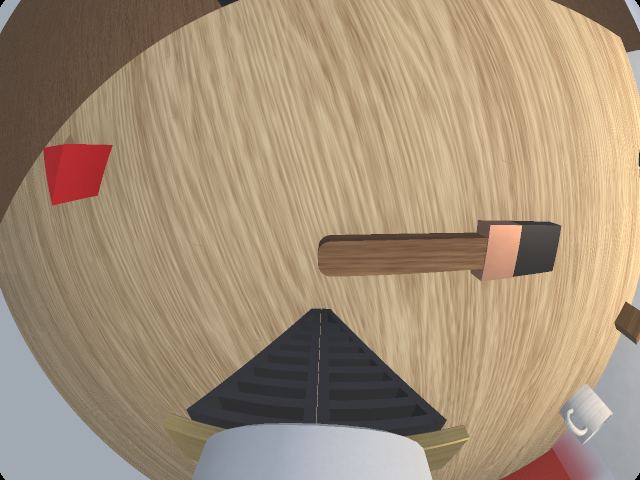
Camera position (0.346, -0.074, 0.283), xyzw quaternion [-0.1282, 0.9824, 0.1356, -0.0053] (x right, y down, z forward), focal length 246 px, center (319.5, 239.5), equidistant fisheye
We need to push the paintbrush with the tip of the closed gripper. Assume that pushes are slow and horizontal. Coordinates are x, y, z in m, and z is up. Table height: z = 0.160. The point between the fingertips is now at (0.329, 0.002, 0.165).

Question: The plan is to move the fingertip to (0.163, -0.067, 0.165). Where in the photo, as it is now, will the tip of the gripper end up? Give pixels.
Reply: (556, 267)

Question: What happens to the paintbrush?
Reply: It slides along with almost no turn.
